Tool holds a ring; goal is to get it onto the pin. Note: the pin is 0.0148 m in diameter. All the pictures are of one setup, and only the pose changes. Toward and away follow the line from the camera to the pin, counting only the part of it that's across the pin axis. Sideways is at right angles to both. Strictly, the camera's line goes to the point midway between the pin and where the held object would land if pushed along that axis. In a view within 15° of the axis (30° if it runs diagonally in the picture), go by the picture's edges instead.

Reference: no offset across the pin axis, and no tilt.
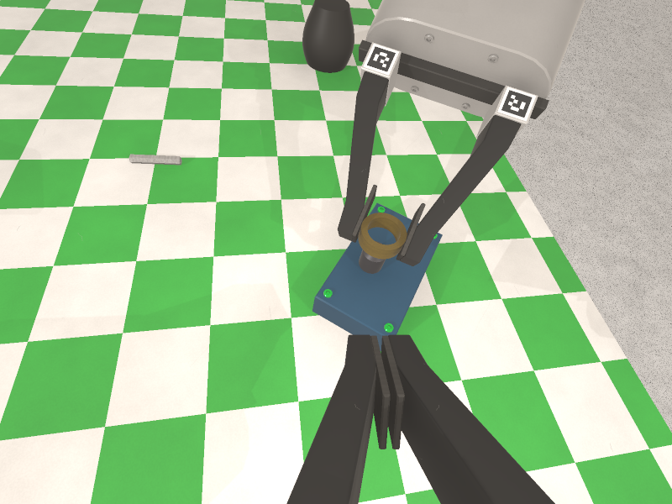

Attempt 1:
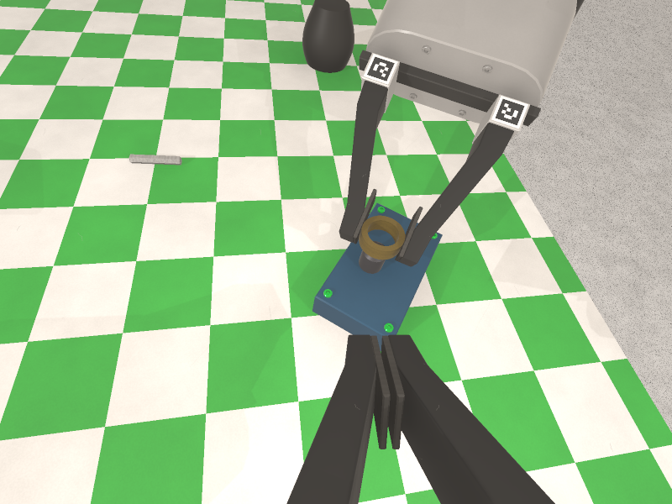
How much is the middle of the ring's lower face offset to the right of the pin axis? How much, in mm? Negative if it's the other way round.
0.2
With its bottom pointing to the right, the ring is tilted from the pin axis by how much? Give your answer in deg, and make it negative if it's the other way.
0.6
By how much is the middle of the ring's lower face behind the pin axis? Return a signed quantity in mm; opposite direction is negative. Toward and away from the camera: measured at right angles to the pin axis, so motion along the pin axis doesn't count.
4.6
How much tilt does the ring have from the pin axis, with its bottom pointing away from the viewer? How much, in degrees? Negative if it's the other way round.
-0.5

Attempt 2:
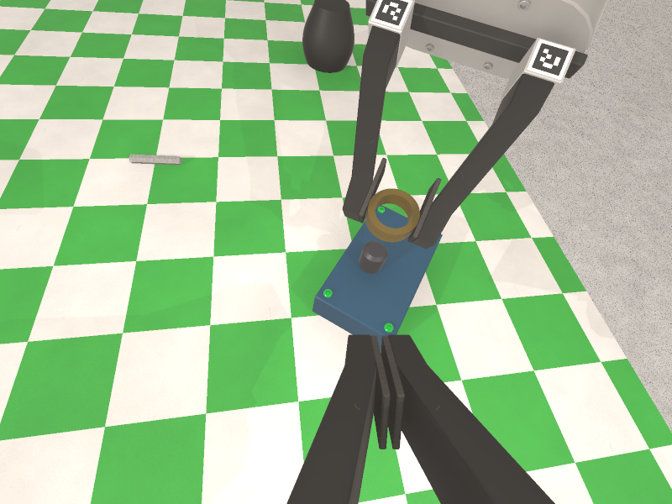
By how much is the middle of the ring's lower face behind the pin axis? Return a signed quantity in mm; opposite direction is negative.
-1.9
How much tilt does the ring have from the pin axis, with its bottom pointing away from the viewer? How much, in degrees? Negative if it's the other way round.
12.5

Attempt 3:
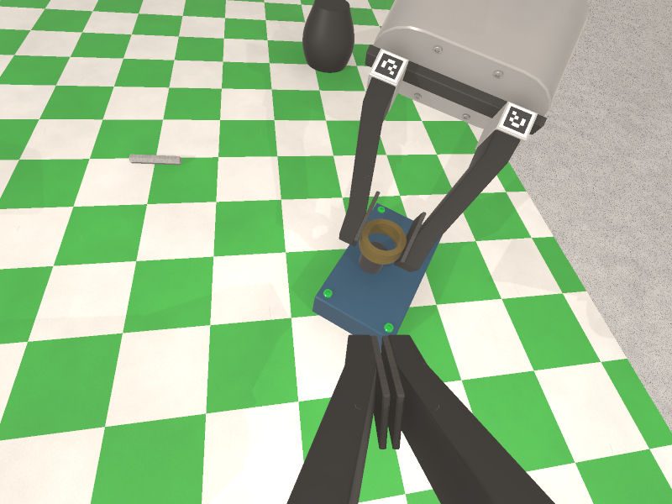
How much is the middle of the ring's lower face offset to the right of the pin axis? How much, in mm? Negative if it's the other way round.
1.3
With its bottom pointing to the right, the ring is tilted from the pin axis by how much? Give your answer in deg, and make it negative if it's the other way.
0.4
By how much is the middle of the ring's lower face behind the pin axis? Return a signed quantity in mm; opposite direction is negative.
0.0

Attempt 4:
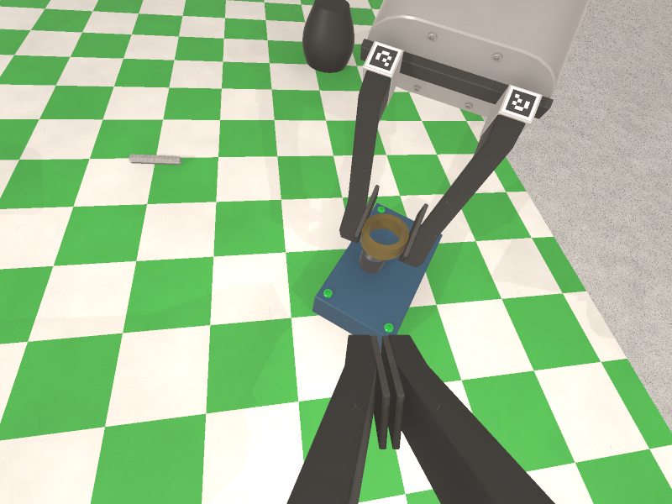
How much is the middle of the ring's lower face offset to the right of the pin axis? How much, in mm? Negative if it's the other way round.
1.8
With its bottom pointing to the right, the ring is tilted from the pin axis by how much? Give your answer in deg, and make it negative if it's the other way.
6.2
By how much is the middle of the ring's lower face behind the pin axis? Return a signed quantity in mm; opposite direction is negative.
-1.2
